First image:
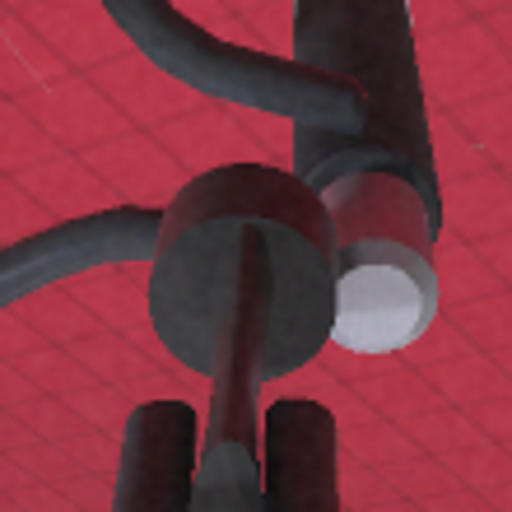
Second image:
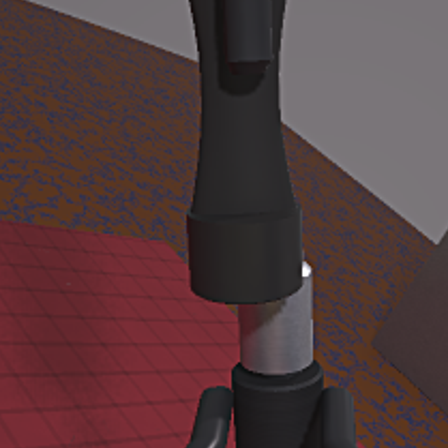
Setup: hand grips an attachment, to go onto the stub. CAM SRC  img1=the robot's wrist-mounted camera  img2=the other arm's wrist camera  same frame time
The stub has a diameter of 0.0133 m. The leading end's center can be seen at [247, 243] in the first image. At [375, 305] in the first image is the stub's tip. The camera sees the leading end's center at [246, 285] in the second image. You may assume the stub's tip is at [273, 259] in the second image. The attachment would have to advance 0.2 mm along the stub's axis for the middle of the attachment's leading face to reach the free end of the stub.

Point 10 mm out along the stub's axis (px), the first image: [379, 354]
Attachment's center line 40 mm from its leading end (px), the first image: [229, 462]
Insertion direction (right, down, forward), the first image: [0.01, -0.38, 0.93]
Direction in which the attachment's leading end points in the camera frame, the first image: [0.02, -0.38, 0.92]
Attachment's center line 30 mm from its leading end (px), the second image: [240, 95]
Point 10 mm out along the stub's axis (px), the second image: [271, 204]
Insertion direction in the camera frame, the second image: [0.01, 0.95, 0.30]
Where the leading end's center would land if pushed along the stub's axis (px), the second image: [246, 286]
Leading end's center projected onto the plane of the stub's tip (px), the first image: [247, 242]
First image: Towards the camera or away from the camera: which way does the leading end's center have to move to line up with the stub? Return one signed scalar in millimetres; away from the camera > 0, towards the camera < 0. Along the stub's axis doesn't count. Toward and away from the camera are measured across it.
+7.4
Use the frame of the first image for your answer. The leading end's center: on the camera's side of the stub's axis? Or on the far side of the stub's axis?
Camera's side
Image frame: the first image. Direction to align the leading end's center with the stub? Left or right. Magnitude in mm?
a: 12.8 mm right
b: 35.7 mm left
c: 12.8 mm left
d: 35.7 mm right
a
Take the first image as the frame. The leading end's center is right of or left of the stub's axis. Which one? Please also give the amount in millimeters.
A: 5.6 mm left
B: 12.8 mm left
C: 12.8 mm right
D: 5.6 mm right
B
